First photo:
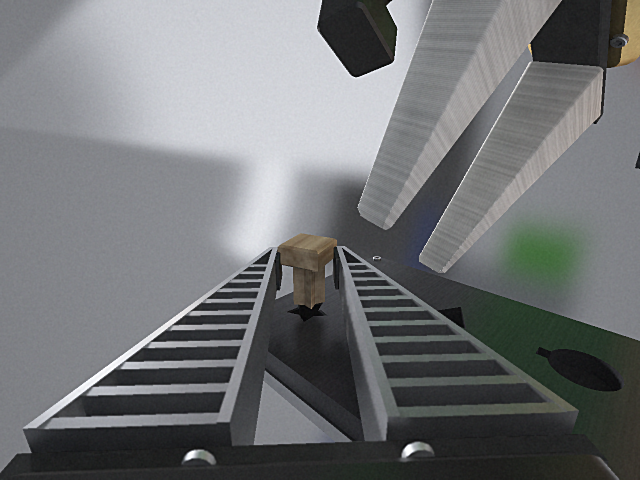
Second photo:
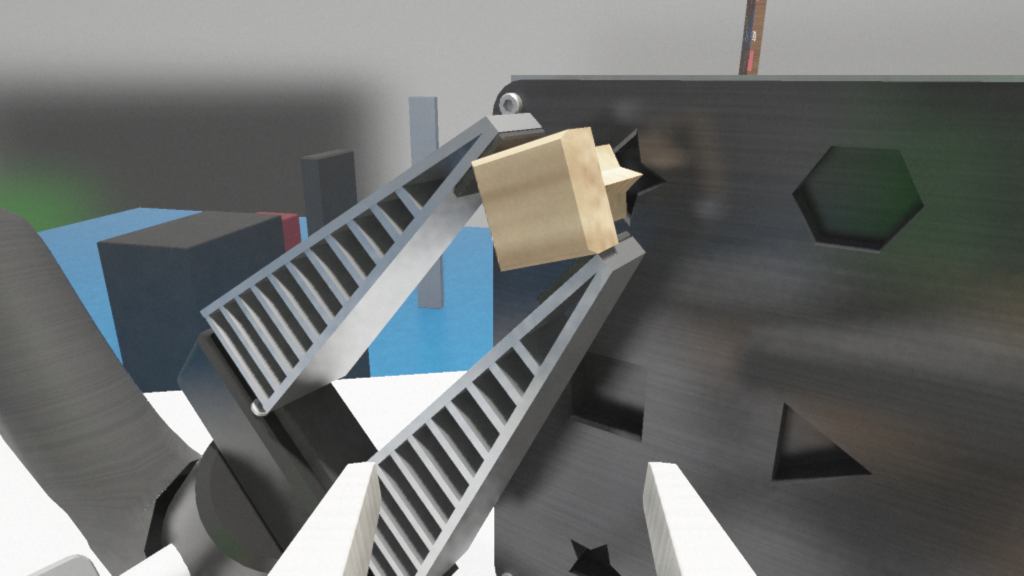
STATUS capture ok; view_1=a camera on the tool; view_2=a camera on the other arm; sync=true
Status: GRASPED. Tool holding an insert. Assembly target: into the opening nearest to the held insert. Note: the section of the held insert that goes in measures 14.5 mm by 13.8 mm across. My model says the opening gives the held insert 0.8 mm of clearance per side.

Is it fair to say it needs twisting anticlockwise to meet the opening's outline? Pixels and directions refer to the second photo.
No
